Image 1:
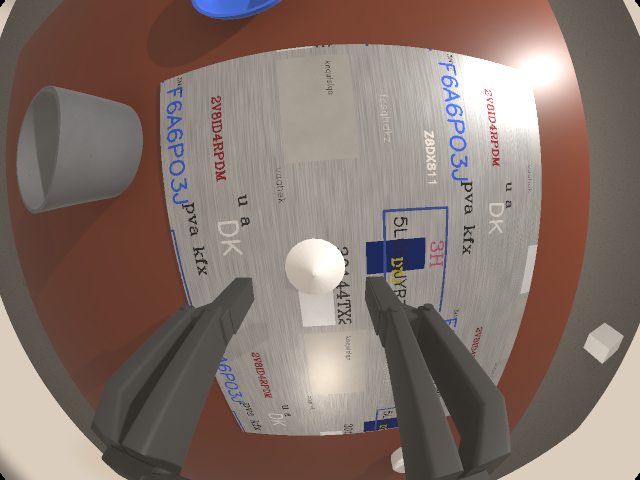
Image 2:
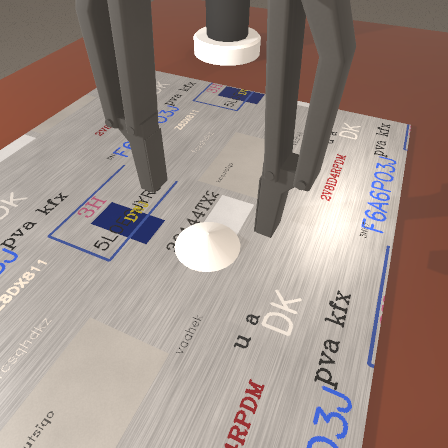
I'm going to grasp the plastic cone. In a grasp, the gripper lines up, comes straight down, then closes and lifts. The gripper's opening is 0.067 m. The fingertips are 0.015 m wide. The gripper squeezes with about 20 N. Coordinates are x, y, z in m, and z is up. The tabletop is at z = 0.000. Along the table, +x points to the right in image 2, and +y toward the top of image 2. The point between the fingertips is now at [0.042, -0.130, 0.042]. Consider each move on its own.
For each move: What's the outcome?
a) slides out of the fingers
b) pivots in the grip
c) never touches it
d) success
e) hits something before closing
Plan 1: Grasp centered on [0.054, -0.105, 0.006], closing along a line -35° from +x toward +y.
c
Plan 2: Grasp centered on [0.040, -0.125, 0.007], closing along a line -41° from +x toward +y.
a
